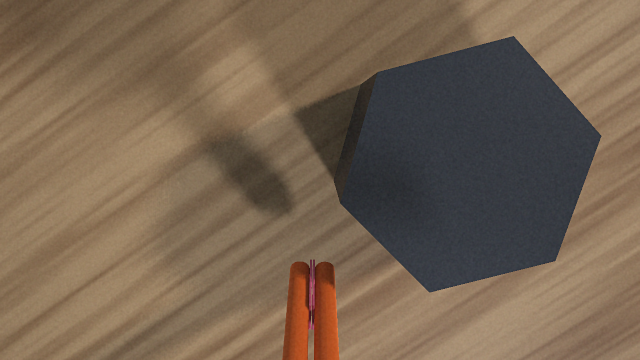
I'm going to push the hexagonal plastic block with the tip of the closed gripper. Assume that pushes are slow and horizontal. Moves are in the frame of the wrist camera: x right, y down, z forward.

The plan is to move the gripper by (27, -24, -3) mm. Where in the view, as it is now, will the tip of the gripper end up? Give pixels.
(394, 200)

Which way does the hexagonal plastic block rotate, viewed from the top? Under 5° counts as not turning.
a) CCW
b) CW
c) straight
c

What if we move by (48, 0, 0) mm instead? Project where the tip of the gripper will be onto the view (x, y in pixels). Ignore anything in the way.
(455, 270)

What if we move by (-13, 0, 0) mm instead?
(273, 270)

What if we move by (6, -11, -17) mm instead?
(332, 245)
